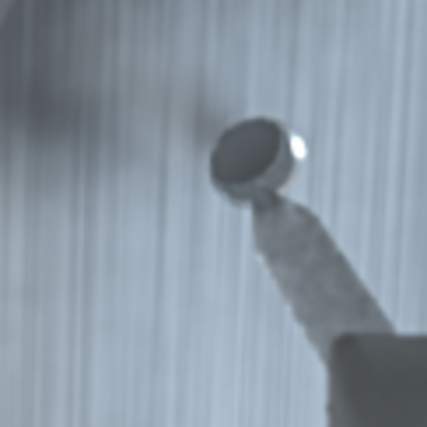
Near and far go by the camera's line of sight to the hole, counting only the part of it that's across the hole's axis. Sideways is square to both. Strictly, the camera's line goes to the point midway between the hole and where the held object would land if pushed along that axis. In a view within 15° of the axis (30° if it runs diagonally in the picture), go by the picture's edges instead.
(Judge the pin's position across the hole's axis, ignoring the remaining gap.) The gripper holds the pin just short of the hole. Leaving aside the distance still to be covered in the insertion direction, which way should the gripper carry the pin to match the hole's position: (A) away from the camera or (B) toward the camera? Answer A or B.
B
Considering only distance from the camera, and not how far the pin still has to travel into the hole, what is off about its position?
It is too far from the camera
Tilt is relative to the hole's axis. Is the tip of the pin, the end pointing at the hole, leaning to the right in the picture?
Yes
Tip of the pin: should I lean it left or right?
Left.
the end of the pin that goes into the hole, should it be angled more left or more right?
left
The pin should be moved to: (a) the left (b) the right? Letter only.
b
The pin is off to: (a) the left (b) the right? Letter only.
a
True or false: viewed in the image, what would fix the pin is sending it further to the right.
True
